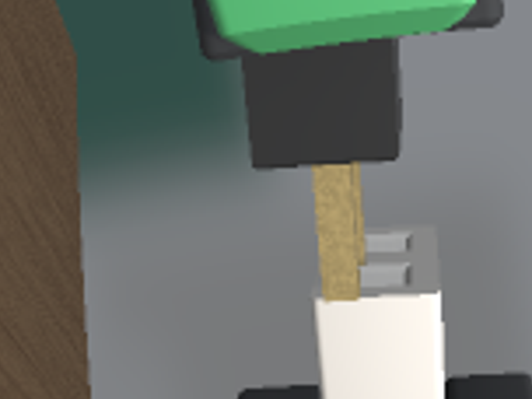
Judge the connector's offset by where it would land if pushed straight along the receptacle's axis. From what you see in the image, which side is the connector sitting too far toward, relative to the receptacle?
The left
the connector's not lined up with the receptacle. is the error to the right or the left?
to the left
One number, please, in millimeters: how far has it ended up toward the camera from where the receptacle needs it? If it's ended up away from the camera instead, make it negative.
+5.2 mm
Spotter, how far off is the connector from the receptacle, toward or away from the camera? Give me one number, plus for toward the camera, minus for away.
+5.2 mm
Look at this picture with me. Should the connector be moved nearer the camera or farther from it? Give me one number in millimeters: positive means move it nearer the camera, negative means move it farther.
-5.2 mm
